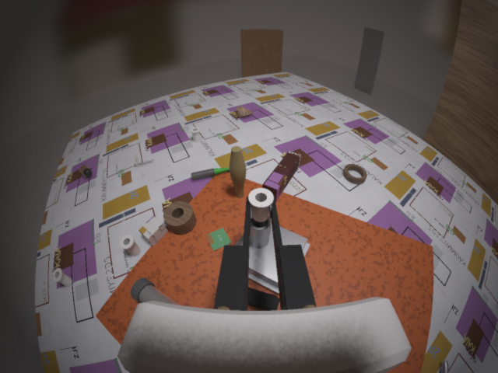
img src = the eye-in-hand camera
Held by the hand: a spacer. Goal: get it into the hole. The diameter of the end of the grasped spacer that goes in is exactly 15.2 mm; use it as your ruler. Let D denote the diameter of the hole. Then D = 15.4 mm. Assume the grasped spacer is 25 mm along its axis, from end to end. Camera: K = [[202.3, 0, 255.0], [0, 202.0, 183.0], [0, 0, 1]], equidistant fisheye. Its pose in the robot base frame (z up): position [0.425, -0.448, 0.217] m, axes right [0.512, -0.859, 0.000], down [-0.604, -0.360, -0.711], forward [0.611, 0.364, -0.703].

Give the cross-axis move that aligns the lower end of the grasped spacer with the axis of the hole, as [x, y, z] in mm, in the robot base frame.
[-0.8, 0.3, 0.0]

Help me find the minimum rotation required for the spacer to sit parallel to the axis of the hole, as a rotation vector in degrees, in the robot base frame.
[-1, 1, 0]

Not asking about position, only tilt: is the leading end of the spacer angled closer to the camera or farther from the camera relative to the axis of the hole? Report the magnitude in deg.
Farther, 1.3°

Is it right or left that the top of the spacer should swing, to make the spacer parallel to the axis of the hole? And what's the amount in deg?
Left, 0.4°

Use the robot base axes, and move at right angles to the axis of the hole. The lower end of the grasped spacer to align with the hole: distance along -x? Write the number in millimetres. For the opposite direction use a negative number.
0.8
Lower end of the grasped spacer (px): (260, 214)
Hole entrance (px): (259, 220)
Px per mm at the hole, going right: 1.1
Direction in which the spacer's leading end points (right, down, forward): [-0.01, 0.70, 0.72]
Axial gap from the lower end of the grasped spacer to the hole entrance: 7.9 mm
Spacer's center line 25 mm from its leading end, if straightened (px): (260, 196)
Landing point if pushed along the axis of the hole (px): (260, 219)
